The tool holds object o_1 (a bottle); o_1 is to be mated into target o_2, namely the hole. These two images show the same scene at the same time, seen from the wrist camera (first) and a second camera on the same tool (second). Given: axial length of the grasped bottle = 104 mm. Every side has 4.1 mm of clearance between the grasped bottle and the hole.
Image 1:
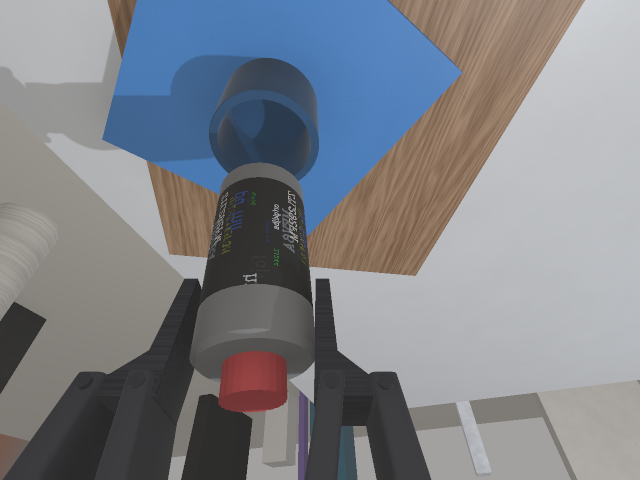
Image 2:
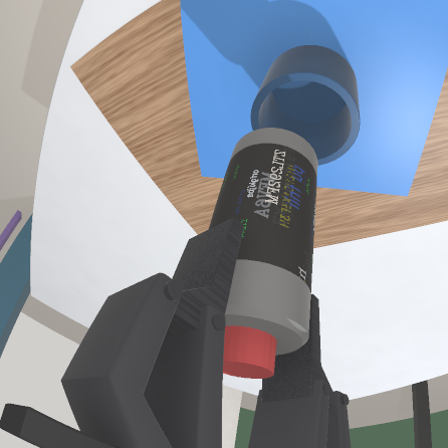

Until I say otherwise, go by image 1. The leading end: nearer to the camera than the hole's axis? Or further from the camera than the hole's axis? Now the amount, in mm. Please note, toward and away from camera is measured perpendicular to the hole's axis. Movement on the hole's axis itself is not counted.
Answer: Further, 14.2 mm
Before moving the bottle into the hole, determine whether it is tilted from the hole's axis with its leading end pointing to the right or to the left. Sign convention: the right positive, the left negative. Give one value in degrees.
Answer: -4
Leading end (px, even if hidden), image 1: (262, 195)
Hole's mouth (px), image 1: (264, 145)
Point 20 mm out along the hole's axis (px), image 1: (261, 165)
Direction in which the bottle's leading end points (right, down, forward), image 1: [-0.09, -0.73, 0.68]
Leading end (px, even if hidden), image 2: (275, 160)
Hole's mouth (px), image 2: (304, 123)
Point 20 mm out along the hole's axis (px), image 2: (301, 143)
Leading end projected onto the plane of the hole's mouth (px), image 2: (282, 133)
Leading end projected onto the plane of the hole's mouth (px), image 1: (266, 167)
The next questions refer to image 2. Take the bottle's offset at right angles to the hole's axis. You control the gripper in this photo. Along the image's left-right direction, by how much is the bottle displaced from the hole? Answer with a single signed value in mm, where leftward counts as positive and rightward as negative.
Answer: +11.0 mm
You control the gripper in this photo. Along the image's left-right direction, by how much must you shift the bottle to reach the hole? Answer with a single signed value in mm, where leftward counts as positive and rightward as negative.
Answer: -11.0 mm
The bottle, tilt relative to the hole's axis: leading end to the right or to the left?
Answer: Left
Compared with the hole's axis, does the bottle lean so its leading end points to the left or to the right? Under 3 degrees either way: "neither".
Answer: neither
